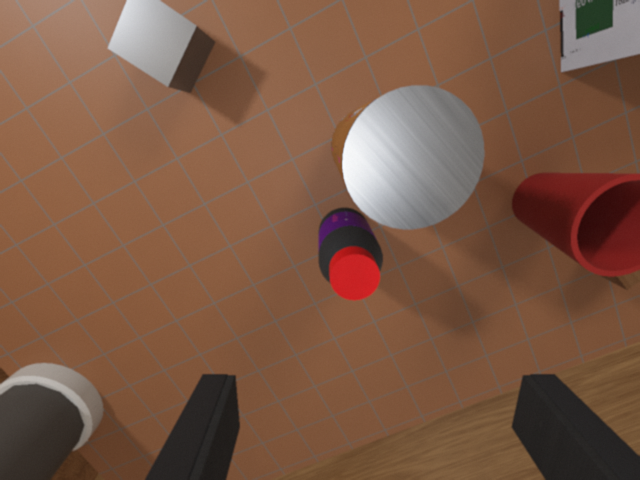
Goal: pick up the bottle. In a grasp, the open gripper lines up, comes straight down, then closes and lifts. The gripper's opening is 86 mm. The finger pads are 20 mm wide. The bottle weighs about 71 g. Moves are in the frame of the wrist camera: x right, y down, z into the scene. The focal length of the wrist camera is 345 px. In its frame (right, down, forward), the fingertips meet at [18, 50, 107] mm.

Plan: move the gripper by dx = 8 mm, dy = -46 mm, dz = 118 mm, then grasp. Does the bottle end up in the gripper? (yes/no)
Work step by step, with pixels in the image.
Open fingertips: [293, 246] and [424, 246]
Their height above the table: 53 mm
Way in: clear.
The fingers overlap it by 36 mm from their tips.
Width at the pads: 40 mm
Once gripped, the pads press on it head-on.
Weight: about 71 g
Center of mass: [347, 248], 6 mm horizontally from the middle of where it's gripped
The pads can hold that.
Answer: yes
